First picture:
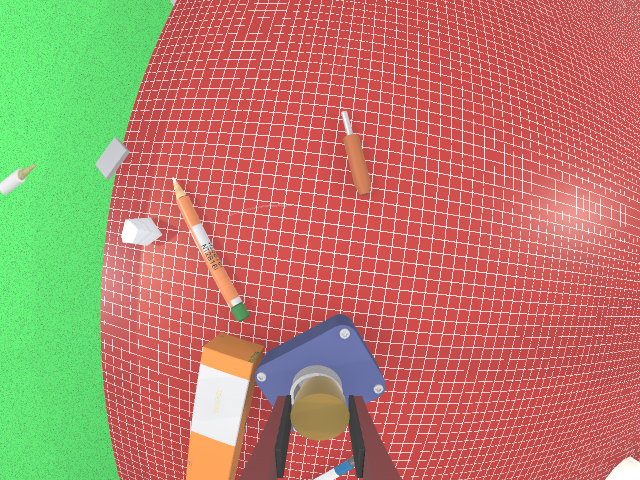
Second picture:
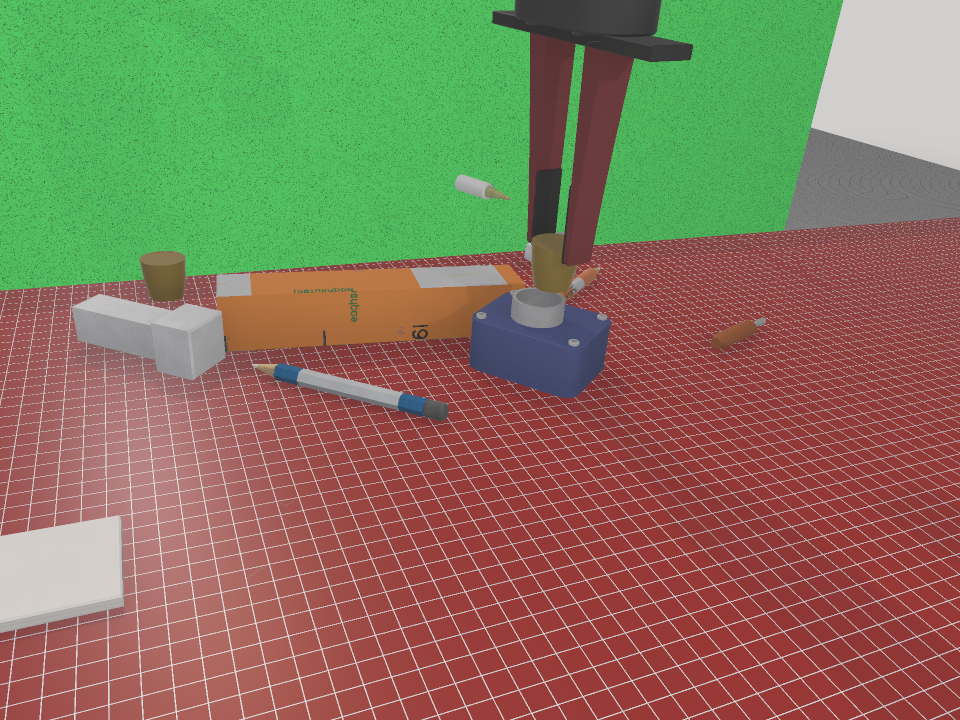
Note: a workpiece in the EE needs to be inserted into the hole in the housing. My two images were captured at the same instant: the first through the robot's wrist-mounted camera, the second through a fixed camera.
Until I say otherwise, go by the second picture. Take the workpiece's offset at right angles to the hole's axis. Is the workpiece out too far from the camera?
Yes

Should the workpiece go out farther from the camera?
No

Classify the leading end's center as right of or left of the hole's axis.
right

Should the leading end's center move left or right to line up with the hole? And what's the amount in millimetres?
left, 5.8 mm

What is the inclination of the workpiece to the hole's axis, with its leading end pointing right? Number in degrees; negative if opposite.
1
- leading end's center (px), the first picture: (319, 392)
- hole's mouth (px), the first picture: (316, 396)
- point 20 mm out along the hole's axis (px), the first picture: (315, 415)
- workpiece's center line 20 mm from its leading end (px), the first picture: (319, 413)
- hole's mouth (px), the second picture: (539, 297)
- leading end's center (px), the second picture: (551, 285)
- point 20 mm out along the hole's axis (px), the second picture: (543, 261)
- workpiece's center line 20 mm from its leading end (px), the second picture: (555, 248)
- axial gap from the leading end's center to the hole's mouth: 6.8 mm
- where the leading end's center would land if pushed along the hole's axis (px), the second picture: (550, 297)
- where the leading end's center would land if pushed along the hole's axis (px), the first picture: (320, 386)
